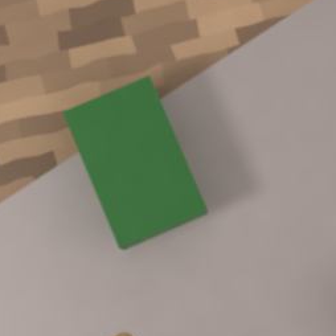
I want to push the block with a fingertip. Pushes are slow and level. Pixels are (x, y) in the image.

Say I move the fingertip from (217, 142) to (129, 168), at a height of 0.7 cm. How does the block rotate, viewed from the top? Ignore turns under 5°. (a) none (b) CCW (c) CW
a
